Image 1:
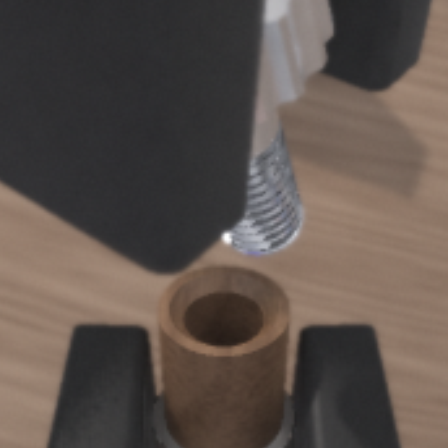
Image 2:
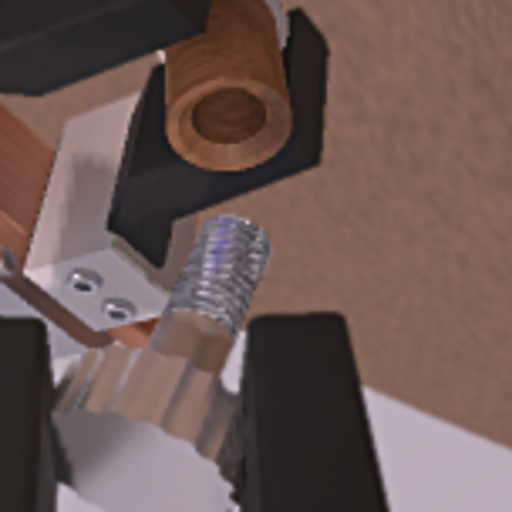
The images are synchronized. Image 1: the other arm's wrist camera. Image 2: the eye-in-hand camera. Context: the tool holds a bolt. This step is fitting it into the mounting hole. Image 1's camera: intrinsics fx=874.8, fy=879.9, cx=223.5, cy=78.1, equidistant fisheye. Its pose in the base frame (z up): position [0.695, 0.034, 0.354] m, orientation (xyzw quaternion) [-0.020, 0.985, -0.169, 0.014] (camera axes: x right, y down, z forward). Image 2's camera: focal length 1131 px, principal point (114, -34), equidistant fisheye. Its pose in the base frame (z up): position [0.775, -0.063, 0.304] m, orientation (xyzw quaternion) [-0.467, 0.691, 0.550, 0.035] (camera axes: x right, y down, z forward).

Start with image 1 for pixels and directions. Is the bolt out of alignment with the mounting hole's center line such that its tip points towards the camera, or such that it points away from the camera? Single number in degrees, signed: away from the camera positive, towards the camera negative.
17.3
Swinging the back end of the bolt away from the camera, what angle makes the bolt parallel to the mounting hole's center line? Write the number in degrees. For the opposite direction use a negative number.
17.3
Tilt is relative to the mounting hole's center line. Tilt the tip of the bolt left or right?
Left
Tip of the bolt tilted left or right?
Right
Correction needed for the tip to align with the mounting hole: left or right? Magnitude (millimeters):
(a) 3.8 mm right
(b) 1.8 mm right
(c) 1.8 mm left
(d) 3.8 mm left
d
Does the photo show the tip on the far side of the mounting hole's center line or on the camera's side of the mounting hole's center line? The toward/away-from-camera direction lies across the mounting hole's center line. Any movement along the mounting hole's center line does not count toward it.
camera's side
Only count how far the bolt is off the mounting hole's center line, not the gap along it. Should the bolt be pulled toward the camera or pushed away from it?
pushed
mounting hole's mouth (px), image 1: (224, 308)
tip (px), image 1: (263, 223)
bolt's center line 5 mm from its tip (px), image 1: (253, 191)
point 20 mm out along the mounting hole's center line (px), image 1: (224, 148)
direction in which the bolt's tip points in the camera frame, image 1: [0.21, 0.69, 0.69]
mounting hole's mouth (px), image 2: (229, 126)
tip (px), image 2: (237, 239)
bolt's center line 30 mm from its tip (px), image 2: (135, 466)
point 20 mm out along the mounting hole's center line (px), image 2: (242, 260)
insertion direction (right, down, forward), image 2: [0.01, -0.56, 0.83]
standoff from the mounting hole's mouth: 13.2 mm
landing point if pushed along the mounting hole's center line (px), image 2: (229, 154)
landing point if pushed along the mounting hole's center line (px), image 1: (259, 323)
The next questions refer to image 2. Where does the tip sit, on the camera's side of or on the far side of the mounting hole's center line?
far side
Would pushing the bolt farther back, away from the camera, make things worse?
Yes
